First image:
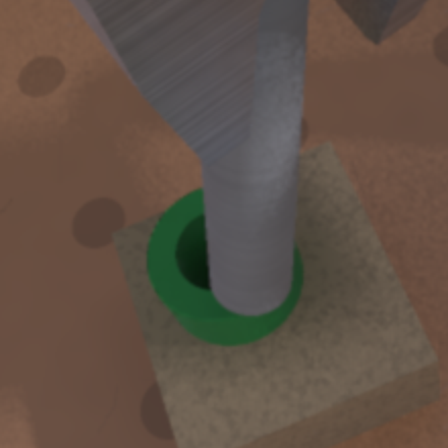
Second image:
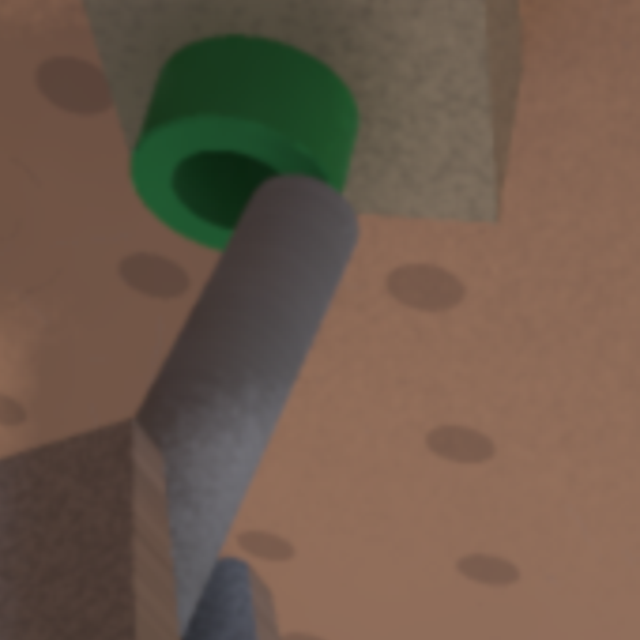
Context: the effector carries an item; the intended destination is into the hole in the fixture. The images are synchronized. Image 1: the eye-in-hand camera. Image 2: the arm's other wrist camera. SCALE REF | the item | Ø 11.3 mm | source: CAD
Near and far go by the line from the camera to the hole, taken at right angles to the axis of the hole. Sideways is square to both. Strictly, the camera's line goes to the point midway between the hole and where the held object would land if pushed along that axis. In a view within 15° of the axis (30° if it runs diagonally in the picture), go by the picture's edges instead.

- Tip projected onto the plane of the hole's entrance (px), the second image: (315, 177)
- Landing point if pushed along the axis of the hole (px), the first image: (258, 293)
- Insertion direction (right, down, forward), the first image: [0.17, 0.48, 0.86]
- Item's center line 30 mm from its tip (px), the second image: (201, 429)
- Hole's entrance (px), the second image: (232, 191)
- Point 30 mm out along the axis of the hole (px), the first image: (162, 151)
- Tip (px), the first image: (251, 279)
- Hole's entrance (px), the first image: (218, 248)
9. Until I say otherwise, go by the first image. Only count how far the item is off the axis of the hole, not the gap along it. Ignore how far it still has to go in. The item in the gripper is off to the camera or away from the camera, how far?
To the camera, 9 mm.
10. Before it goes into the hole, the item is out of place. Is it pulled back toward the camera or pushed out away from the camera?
Pulled back
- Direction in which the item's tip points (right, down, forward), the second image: [0.37, -0.60, 0.71]
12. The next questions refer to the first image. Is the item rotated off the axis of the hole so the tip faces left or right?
Left
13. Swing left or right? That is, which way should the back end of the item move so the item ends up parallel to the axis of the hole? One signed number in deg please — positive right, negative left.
-13
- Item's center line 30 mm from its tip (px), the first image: (249, 143)
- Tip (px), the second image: (304, 221)
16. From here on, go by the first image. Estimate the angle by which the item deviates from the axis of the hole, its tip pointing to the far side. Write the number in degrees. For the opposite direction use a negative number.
-3
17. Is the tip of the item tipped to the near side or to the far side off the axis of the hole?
Near side
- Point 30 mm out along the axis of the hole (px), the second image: (162, 435)
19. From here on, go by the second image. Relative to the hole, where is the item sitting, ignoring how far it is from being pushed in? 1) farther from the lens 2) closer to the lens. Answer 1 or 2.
2
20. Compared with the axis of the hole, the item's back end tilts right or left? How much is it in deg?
Left, 8°
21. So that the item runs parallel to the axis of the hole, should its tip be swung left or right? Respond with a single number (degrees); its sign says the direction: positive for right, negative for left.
-8
